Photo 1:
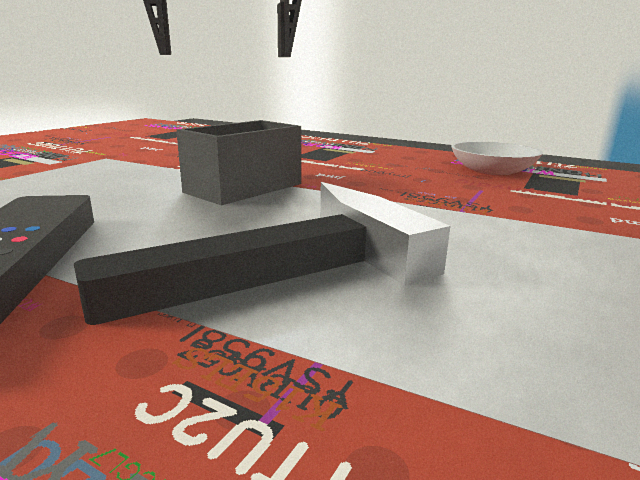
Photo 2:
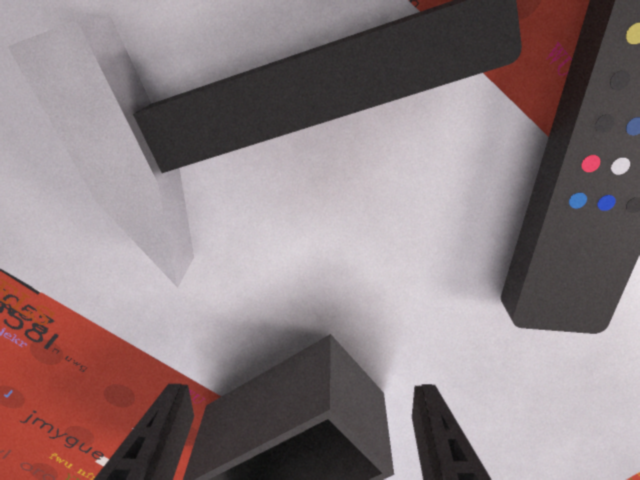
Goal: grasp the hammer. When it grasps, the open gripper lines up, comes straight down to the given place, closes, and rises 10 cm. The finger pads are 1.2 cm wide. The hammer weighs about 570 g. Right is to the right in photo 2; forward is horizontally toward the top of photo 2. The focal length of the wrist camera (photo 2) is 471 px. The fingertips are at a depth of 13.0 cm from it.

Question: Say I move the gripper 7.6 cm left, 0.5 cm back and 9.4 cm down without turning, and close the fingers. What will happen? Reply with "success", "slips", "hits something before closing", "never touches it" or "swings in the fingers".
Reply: swings in the fingers
